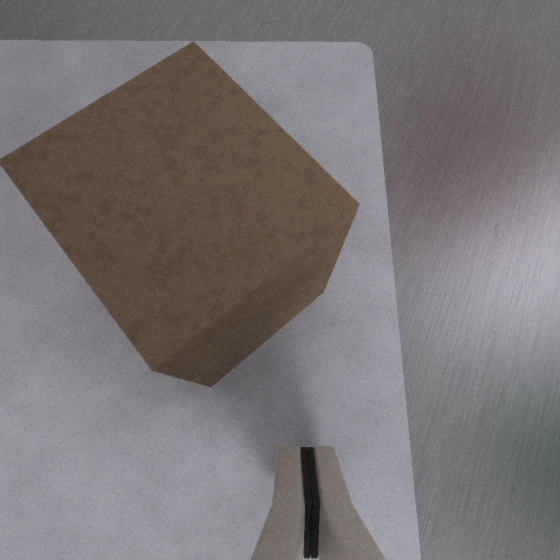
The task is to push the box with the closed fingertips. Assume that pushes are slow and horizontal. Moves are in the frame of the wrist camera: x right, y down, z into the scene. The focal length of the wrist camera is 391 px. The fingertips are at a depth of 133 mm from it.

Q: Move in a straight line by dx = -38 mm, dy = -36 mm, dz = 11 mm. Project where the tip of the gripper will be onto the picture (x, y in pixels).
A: [200, 357]

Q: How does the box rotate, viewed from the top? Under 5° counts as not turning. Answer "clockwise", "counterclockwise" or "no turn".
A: clockwise
